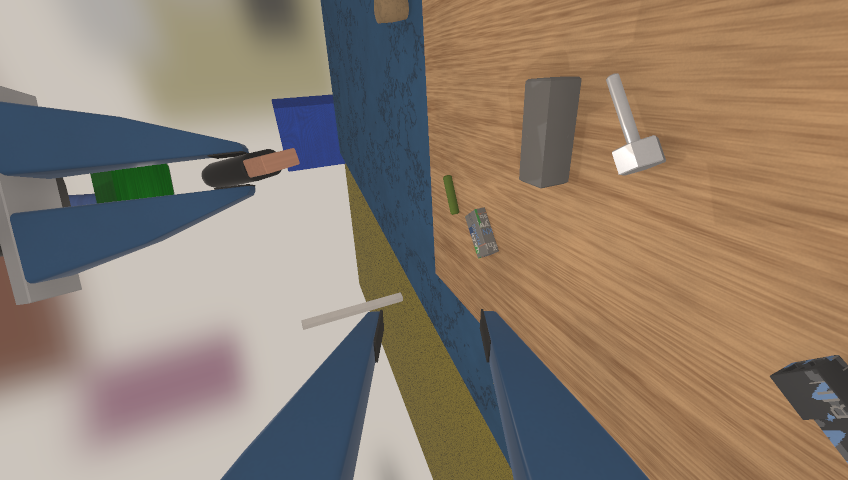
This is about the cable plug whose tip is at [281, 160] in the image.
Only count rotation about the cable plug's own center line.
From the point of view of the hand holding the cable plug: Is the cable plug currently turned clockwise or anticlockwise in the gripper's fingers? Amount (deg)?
15° clockwise
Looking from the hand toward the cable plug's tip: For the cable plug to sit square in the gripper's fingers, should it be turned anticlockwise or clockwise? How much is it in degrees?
15° anticlockwise
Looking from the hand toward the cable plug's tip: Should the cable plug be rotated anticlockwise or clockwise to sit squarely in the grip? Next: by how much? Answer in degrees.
15° anticlockwise
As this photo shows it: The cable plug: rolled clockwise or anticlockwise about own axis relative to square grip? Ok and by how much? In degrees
15° anticlockwise
